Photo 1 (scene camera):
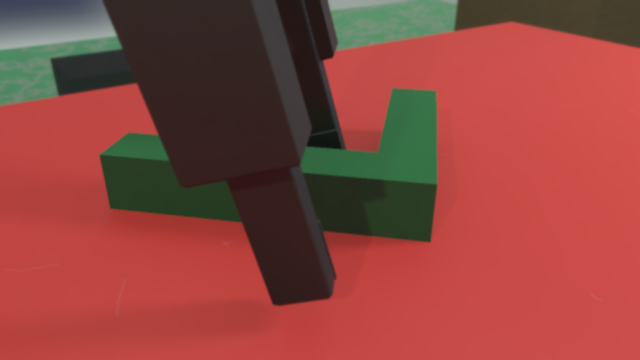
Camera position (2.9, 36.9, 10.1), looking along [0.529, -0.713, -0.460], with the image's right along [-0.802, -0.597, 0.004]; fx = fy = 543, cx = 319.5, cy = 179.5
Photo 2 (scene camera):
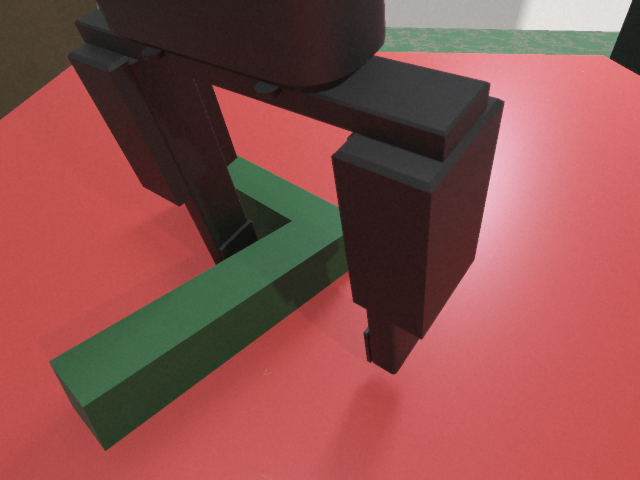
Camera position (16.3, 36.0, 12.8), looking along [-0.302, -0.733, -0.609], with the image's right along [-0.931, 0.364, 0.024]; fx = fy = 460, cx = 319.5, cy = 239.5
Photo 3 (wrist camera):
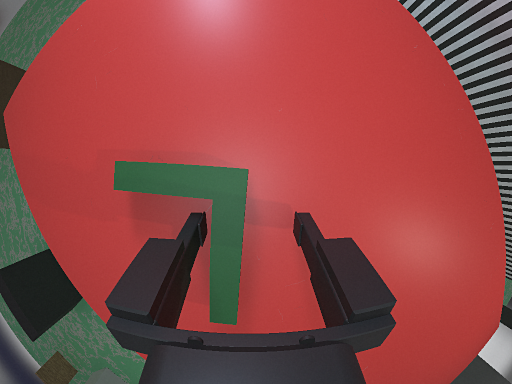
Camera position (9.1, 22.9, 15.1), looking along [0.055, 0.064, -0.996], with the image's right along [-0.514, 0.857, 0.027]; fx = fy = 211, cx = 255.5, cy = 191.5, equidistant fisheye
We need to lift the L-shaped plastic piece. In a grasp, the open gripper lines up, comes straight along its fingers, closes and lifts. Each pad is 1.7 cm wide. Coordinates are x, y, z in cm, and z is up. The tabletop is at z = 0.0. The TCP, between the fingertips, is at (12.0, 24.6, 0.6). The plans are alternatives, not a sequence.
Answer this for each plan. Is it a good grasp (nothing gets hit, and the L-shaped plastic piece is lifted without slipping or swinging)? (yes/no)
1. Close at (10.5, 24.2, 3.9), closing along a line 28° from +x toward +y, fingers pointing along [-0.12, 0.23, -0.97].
no
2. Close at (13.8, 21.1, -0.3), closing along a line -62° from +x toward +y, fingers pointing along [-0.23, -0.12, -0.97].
no
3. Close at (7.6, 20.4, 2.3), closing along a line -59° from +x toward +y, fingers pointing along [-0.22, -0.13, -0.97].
no
